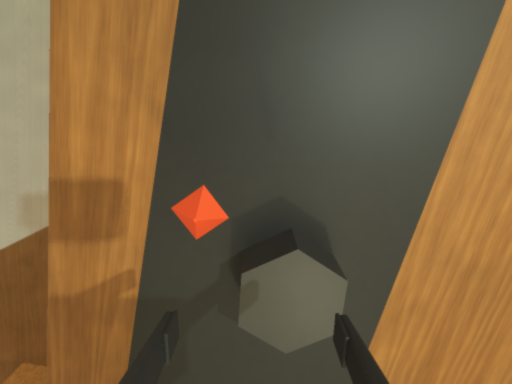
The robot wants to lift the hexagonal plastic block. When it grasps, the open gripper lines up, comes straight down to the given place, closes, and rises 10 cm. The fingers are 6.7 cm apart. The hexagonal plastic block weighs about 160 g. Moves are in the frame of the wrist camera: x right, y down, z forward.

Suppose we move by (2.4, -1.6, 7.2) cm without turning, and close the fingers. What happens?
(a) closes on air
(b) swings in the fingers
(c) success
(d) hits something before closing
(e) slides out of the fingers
e

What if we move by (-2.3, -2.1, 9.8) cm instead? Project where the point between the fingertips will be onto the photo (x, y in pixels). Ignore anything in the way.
(226, 238)

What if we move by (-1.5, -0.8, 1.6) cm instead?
(225, 293)
